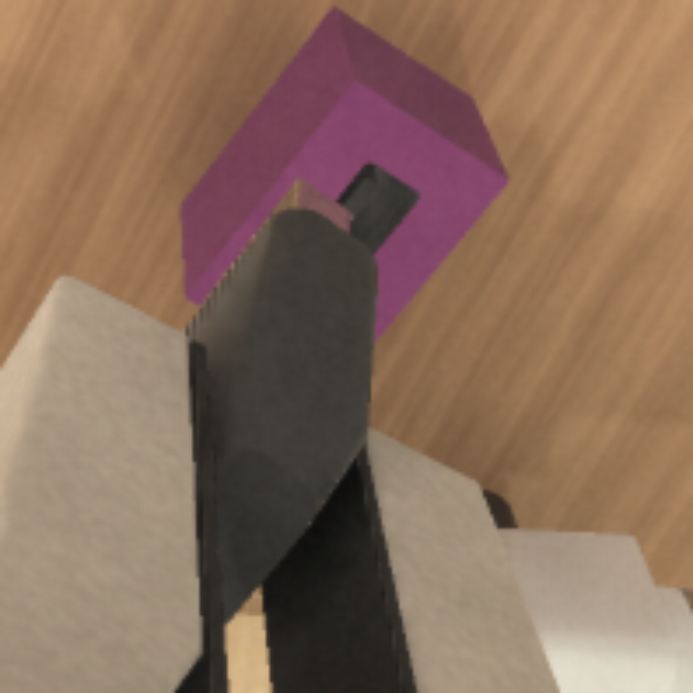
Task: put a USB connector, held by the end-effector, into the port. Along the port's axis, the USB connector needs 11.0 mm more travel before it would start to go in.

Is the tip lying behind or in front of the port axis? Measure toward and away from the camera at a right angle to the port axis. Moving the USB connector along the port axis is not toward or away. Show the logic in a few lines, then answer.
Tip at [276, 258], port at [345, 239]
Gap along the axis ≈ 11.0 mm
Pushed straight in, it lands at [265, 189]
Its miss has a component of 63.6 px toward the viewer
Scale that way ≈ 11.9 px/mm
Offset = 63.6 / 11.9 = 5.3 mm
=> In front

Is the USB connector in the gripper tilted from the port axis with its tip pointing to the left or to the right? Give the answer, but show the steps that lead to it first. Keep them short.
Tip at [276, 258]
30 mm back along its center line: [231, 468]
If it were straight, that would be at [316, 521]
The difference has a component of 72.4 px to the left
At about 18.61 px/mm, that's 72.4 / 18.61 = 3.9 mm
Its back end leans asin(3.9 / 30) = 7° that way, so its tip points to the right
=> Right

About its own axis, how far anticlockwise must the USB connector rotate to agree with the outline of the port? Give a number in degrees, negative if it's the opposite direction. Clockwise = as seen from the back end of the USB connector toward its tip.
-1

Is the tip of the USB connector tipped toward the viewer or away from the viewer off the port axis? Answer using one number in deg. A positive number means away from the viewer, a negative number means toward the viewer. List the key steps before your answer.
Tip at [276, 258]
30 mm back along its center line: [231, 468]
If it were straight, that would be at [316, 521]
The difference has a component of 61.9 px toward the viewer
At about 15.86 px/mm, that's 61.9 / 15.86 = 3.9 mm
Its back end leans asin(3.9 / 30) = 7° that way, so its tip points away from the viewer
=> +7

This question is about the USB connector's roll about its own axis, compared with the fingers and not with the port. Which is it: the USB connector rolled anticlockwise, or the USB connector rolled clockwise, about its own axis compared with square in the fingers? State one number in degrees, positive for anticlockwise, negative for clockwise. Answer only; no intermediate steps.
-4

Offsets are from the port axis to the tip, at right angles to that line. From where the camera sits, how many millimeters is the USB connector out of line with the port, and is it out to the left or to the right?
5.2 mm, to the left

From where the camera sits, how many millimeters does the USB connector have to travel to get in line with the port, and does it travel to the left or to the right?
5.2 mm, to the right

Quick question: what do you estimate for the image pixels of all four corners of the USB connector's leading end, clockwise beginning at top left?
[299, 174], [353, 212], [253, 340], [200, 303]

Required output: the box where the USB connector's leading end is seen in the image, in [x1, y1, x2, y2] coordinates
[200, 174, 353, 340]

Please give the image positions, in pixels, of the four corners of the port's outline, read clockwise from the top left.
[368, 159], [423, 195], [323, 317], [269, 283]

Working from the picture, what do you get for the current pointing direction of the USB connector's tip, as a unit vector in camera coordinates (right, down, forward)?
[0.16, -0.23, 0.96]
